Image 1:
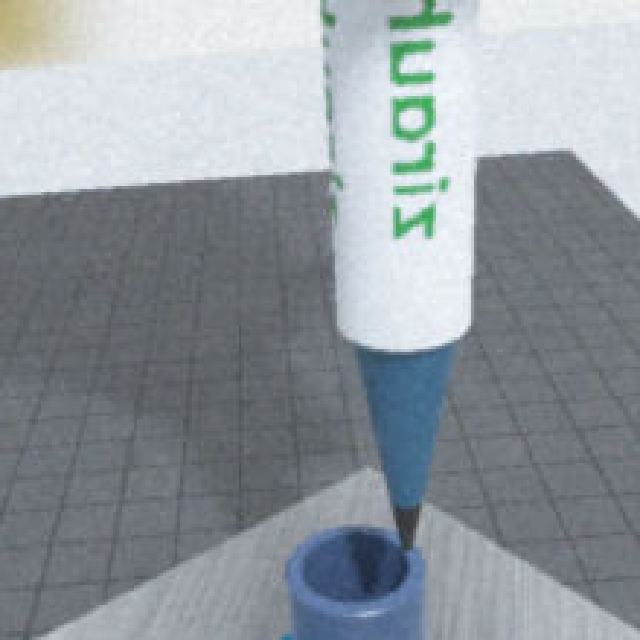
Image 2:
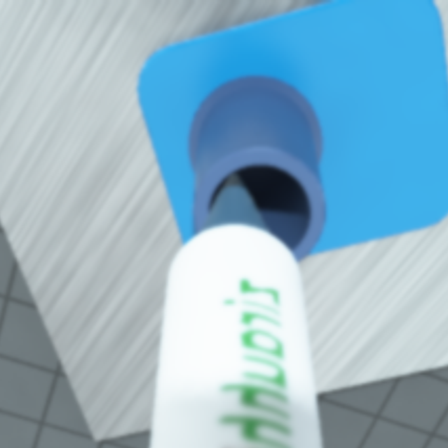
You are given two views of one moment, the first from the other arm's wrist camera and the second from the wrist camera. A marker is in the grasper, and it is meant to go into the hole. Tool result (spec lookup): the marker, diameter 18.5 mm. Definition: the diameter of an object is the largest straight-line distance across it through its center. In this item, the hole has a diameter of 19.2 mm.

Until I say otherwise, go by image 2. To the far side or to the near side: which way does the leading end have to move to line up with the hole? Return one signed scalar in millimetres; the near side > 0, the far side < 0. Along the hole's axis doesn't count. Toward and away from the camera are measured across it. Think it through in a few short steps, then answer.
Image 2: leading end at [233, 179], hole at [259, 215]
Image 1: leading end at [407, 548], hole at [355, 566]
Let g be the gap along the axis, d the offset away from image 2's camera, and s the offset to the right in image 2
s ≈ -4.3 mm
In image 2 it looks -6.2 mm out along the axis: 0.39 g + 0.92 d + 0.03 s = -6.2
In image 1 it looks 2.6 mm out along the axis: 0.77 g + 0.58 d - 0.29 s = 2.6
Solving: g = 9.9 mm, d = -10.8 mm
Final answer: -10.8
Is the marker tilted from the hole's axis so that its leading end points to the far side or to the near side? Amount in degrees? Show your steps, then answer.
Leading end at [233, 179]
50 mm back along its center line: [235, 321]
If it were straight, that would be at [235, 321]
The difference has a component of 0.0 px to the near side
At about 6.75 px/mm, that's 0.0 / 6.75 = 0.0 mm
Its tail end leans asin(0.0 / 50) = 0° that way
Final answer: 0°
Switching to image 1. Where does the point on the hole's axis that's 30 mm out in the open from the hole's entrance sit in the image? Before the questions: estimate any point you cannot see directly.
[347, 421]
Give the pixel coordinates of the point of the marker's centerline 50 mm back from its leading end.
[403, 258]
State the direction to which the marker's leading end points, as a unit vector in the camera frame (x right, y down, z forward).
[0.06, 0.83, 0.56]
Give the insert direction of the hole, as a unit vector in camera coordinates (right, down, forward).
[0.06, 0.83, 0.56]
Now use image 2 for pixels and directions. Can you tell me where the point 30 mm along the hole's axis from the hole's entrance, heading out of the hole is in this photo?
[264, 289]
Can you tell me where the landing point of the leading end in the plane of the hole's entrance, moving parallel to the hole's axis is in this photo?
[233, 158]
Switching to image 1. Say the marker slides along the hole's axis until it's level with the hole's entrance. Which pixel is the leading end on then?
[407, 593]
